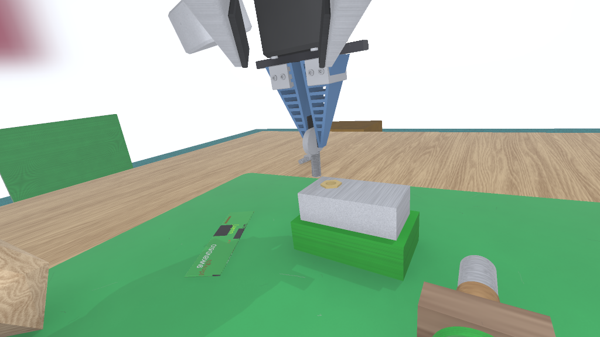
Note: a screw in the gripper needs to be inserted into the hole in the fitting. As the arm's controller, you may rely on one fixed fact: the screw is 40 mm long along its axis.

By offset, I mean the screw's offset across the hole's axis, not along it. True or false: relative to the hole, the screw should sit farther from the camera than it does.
False
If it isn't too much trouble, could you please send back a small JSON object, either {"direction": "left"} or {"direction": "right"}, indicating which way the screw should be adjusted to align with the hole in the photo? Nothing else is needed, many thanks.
{"direction": "right"}
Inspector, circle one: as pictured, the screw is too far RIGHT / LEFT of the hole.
Left
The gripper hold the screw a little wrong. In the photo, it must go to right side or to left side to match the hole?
Right side
